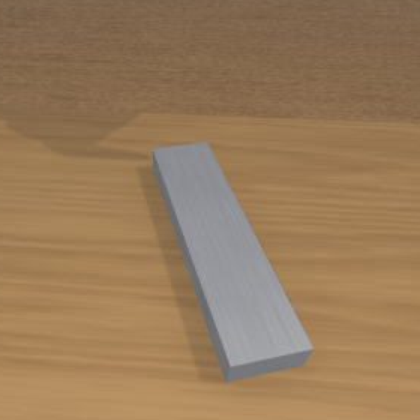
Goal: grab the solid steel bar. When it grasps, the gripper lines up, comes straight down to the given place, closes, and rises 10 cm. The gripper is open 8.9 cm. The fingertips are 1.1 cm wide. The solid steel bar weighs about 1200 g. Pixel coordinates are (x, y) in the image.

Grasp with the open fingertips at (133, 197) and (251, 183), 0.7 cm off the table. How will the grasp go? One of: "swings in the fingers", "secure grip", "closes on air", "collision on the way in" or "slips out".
swings in the fingers
